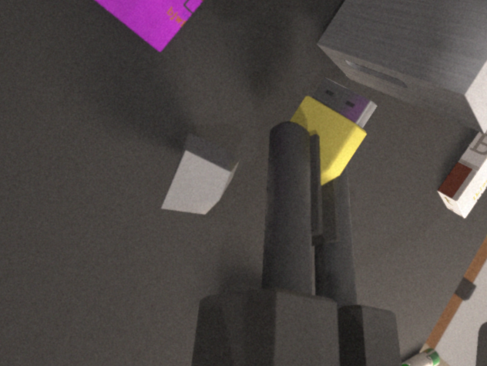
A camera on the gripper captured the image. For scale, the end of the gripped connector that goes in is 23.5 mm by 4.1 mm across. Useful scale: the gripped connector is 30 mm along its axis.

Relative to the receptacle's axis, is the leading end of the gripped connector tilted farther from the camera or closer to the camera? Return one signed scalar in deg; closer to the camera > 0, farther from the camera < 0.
4
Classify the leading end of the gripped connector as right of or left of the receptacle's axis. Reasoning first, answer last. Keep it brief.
Leading end at (349, 90), receptacle at (374, 72)
Gap along the axis ≈ 8.4 mm
Pushed straight in, it lands at (363, 68)
Its miss has a component of 11.2 px left
Scale that way ≈ 3.1 px/mm
Offset = 11.2 / 3.1 = 3.6 mm
Answer: left
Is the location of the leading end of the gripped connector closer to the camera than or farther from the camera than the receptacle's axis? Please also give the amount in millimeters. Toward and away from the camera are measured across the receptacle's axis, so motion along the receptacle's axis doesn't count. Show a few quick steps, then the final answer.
Leading end at (349, 90), receptacle at (374, 72)
Gap along the axis ≈ 8.4 mm
Pushed straight in, it lands at (363, 68)
Its miss has a component of 2.3 px farther from the camera
Scale that way ≈ 0.81 px/mm
Offset = 2.3 / 0.81 = 2.8 mm
Answer: farther, 2.8 mm
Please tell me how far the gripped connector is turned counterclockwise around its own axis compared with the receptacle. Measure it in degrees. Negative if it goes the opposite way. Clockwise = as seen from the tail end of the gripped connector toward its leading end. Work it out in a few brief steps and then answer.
Across its leading end, its midline runs from (327, 79) to (375, 103)
Matched to the receptacle, that would run from (326, 78) to (375, 103)
So it's rolled about 2° counterclockwise
Answer: 2
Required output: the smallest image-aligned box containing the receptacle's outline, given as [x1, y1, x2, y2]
[344, 59, 407, 88]
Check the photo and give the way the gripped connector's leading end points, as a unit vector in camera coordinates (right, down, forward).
[0.54, -0.84, -0.06]
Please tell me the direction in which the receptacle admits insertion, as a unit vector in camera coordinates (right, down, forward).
[0.54, -0.84, 0.01]
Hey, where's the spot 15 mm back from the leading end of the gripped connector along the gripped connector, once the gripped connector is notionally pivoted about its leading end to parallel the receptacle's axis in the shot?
(324, 128)
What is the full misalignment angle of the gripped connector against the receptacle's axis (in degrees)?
4°
